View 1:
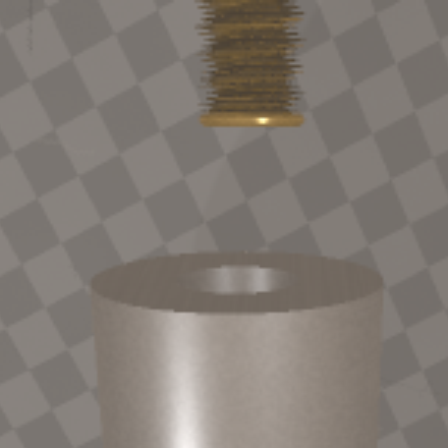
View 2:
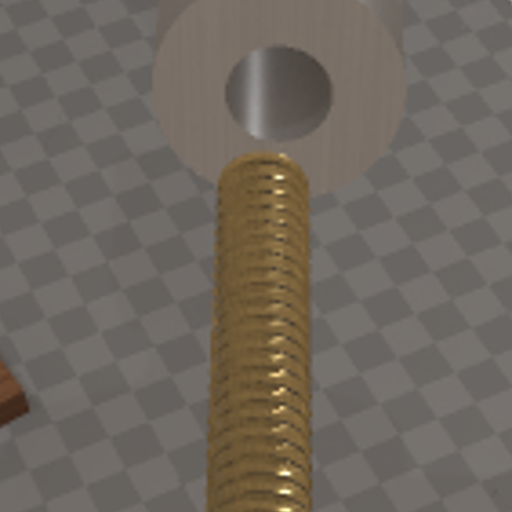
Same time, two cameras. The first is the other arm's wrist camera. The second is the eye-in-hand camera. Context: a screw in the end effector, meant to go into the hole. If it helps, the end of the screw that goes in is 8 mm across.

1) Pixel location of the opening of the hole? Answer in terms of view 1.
(237, 279)
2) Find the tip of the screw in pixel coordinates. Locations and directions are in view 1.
(251, 126)
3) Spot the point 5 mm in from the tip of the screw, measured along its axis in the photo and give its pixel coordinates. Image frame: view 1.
(250, 48)
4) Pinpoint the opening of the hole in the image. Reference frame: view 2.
(279, 95)
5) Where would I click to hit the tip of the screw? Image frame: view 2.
(263, 185)
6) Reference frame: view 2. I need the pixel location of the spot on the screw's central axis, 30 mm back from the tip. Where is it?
(258, 472)
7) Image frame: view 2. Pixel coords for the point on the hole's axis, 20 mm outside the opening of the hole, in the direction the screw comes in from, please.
(277, 247)
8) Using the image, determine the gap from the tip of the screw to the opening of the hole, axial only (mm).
10.5 mm
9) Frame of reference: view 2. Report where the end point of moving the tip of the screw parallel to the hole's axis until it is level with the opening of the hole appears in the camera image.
(264, 109)
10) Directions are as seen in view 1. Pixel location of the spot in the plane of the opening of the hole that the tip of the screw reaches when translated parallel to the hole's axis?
(254, 275)
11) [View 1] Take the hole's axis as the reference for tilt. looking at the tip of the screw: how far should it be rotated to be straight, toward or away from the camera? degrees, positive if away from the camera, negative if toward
+5°
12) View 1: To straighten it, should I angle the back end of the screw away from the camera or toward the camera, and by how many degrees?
Toward the camera, 5 degrees
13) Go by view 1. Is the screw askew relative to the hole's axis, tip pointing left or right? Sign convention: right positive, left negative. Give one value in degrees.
0
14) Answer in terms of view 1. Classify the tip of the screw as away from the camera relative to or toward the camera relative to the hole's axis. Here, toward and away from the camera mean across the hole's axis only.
Away
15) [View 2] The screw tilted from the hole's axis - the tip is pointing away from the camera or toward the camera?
Toward
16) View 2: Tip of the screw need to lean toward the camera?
No
